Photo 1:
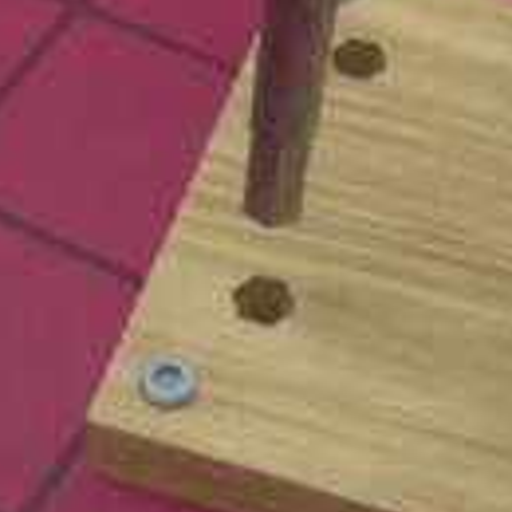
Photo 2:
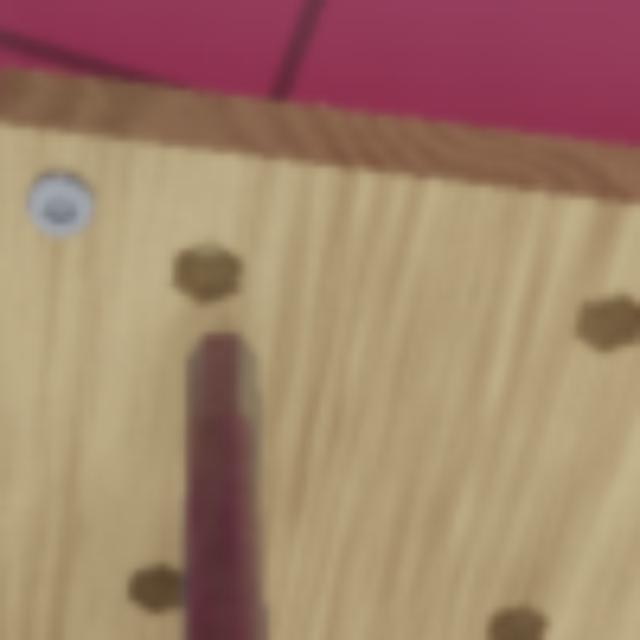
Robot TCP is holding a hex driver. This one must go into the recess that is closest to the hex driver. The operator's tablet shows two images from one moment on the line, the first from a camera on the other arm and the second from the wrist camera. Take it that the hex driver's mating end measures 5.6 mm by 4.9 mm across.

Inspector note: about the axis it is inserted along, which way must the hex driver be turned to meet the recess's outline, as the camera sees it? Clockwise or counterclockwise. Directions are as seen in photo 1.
counterclockwise
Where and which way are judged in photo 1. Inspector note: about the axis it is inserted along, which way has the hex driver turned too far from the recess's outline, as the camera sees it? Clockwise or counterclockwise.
clockwise
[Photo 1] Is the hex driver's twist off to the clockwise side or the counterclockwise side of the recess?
clockwise
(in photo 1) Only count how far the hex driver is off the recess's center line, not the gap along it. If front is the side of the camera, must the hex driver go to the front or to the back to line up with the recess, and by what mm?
To the front, 1.4 mm.
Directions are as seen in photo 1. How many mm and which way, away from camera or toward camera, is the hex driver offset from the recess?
1.4 mm away from the camera.
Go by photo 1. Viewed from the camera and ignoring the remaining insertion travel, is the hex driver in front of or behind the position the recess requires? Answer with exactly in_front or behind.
behind
